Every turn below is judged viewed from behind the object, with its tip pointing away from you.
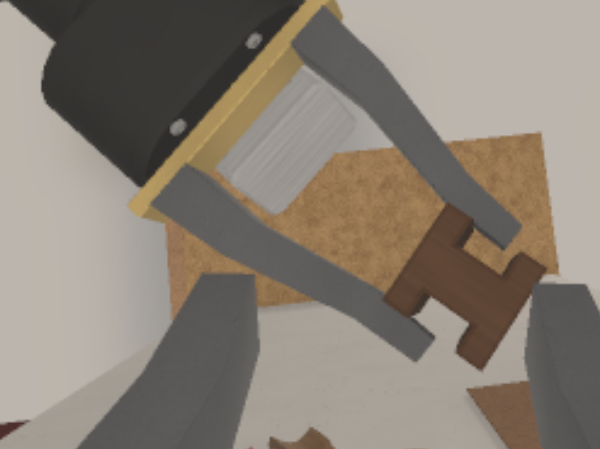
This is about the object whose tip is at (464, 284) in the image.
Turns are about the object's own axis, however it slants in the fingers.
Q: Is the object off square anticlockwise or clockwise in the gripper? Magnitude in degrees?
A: Clockwise, 4.7 deg
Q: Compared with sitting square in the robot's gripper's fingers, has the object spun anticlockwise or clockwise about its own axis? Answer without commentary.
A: Clockwise
